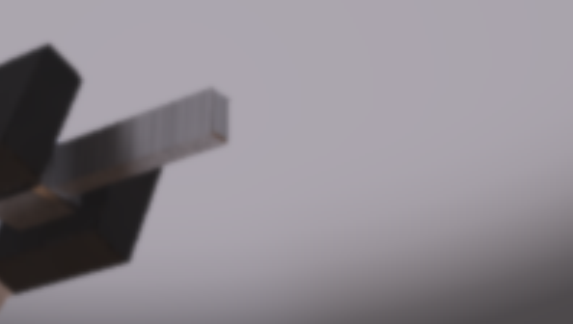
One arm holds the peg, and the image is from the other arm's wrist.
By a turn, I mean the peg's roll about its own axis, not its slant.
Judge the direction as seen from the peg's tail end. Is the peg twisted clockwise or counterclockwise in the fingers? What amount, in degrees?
18° clockwise
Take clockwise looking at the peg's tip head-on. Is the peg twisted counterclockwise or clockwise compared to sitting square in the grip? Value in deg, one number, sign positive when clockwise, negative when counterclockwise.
-18
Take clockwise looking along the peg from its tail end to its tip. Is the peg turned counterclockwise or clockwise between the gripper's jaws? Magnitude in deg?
18° clockwise
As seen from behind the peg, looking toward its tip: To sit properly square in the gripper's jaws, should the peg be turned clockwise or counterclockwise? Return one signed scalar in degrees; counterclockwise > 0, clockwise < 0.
18
